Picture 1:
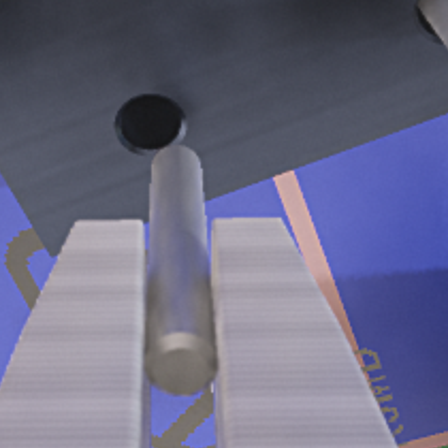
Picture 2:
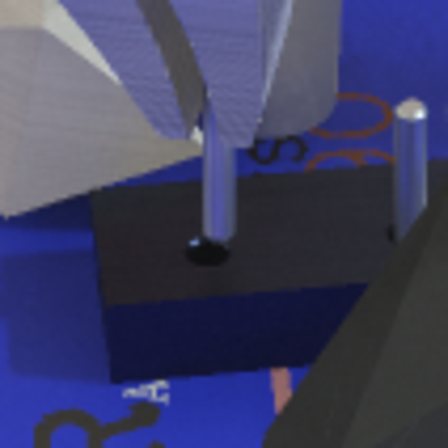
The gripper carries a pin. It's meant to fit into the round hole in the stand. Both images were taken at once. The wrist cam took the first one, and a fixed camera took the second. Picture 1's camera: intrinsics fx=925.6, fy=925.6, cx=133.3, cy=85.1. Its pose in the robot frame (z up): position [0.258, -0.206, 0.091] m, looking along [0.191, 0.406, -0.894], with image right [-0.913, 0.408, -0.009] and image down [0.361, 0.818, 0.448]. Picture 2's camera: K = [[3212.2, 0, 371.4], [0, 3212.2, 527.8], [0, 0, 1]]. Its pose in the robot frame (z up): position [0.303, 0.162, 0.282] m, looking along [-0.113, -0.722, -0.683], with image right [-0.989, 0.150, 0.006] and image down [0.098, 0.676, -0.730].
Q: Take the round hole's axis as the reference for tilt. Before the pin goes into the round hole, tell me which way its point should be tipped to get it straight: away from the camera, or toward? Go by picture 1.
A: Toward
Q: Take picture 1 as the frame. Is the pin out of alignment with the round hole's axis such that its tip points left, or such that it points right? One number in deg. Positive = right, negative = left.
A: 1
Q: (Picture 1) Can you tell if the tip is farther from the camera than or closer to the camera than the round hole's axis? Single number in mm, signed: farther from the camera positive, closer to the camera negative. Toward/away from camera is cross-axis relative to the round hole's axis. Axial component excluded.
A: 1.5
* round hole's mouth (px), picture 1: (150, 125)
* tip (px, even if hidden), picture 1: (176, 165)
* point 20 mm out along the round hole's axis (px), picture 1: (152, 269)
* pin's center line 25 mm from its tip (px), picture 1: (180, 333)
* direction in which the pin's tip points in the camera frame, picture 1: [0.03, -0.31, 0.95]
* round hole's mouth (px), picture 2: (208, 252)
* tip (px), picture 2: (219, 235)
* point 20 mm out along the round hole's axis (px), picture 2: (203, 127)
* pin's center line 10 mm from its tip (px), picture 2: (219, 167)
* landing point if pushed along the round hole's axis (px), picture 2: (220, 261)
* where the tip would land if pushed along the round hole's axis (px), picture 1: (174, 140)
